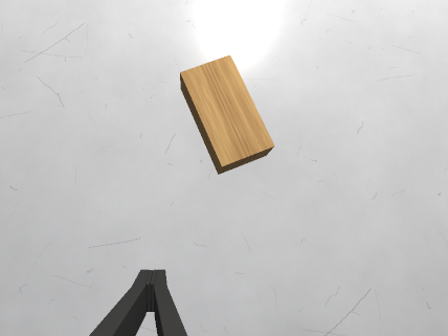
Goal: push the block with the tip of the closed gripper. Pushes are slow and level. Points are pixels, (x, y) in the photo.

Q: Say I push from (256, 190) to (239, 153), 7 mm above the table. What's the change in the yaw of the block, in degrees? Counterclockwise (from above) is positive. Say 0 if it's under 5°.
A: 0
